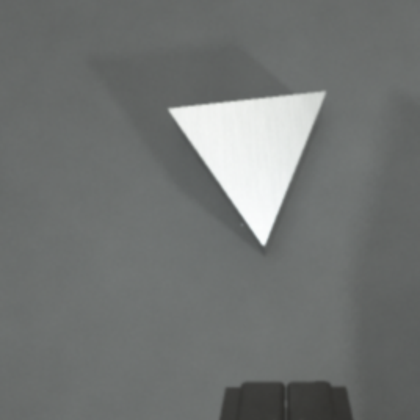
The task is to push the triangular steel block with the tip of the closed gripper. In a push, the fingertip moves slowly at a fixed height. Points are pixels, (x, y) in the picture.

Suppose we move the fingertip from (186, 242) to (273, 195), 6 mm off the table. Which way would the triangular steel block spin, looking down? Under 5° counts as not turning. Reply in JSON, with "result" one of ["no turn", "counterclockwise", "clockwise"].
{"result": "counterclockwise"}
